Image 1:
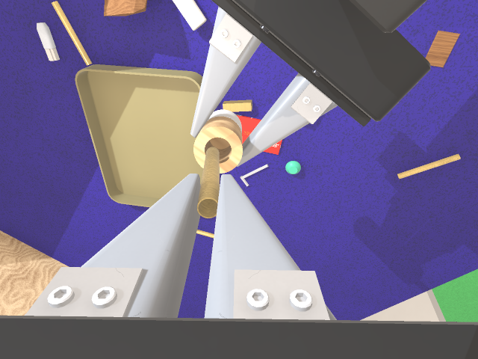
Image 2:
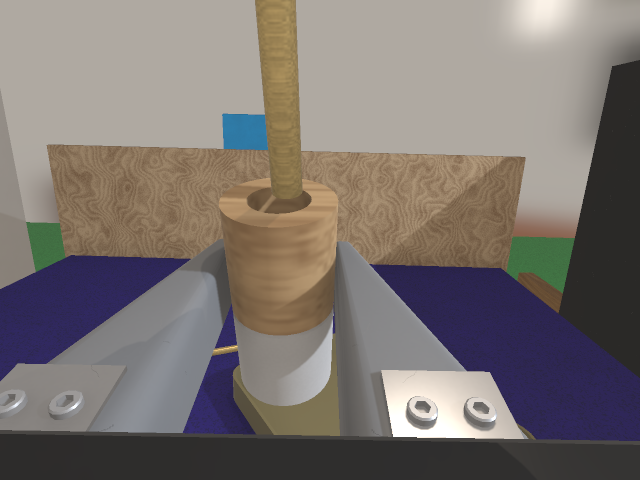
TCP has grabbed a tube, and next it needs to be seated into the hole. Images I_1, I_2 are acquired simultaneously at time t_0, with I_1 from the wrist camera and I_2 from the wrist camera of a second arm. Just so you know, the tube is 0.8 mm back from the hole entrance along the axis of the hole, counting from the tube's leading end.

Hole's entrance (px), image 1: [218, 150]
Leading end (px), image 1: [212, 153]
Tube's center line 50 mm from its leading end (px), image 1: [210, 182]
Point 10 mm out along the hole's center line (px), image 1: [216, 155]
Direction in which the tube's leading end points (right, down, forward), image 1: [-0.07, -0.33, 0.94]
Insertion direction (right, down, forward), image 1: [0.00, -0.39, 0.92]
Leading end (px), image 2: [287, 191]
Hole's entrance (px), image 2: [279, 199]
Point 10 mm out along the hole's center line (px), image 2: [277, 159]
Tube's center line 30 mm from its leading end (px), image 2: [279, 59]
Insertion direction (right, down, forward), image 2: [-0.02, 0.86, 0.52]
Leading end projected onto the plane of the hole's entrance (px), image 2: [287, 194]
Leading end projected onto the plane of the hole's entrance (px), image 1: [212, 153]
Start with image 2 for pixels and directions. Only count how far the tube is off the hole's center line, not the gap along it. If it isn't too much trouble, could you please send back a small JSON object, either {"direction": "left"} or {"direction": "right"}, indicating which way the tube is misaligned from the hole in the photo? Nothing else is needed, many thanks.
{"direction": "right"}
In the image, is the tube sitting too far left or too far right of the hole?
Right
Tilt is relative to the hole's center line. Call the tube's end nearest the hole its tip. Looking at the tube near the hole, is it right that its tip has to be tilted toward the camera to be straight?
Yes
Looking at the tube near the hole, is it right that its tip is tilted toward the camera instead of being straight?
No
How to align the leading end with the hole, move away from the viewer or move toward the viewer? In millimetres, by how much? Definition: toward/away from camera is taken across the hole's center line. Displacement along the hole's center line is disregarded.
Toward, 2.8 mm
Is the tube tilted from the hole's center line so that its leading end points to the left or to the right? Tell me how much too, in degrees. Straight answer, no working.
Right, 2°
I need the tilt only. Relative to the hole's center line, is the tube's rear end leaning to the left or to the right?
Left
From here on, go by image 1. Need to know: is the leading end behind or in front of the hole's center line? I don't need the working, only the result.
Behind
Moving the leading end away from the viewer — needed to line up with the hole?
No
